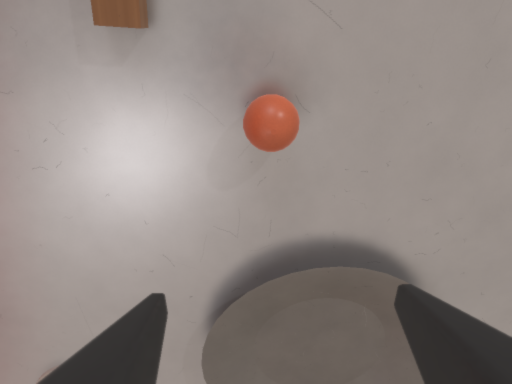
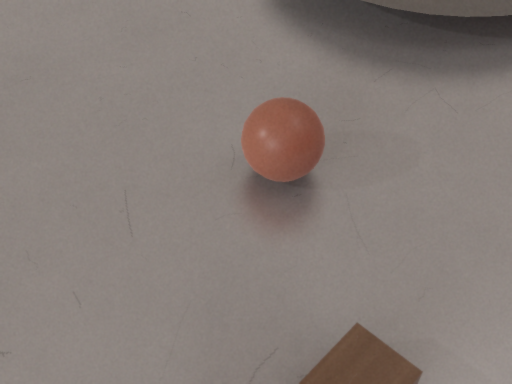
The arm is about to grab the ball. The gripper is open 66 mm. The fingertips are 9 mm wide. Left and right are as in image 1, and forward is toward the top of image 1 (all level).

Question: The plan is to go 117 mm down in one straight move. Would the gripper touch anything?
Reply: No.
